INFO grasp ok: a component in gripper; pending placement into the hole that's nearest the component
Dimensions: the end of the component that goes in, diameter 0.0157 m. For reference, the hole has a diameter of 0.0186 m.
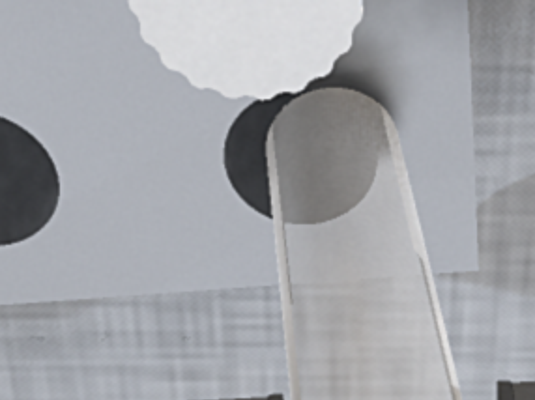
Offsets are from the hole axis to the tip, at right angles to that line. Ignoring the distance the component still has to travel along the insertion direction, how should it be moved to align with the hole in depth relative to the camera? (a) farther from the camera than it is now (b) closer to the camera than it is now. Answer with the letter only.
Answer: a
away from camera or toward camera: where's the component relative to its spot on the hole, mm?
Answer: toward camera, 3.3 mm
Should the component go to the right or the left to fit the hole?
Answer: It should go to the left.
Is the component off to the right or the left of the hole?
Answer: It's off to the right.
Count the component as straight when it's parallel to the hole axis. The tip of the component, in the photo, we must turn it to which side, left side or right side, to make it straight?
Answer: right
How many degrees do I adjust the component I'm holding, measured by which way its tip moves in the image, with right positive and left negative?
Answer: 4.3°
